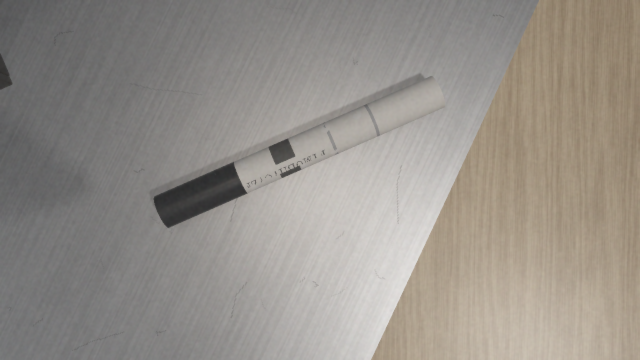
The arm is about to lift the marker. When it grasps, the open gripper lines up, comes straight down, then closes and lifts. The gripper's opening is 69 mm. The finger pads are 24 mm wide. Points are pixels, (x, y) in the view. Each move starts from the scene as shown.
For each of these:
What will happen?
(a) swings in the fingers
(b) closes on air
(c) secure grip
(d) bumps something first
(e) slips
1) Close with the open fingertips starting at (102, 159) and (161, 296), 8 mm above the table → b
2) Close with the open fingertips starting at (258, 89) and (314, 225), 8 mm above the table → c
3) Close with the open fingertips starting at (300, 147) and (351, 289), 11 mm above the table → d
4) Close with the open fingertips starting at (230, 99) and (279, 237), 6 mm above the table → c
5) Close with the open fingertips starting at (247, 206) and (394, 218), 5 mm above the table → d
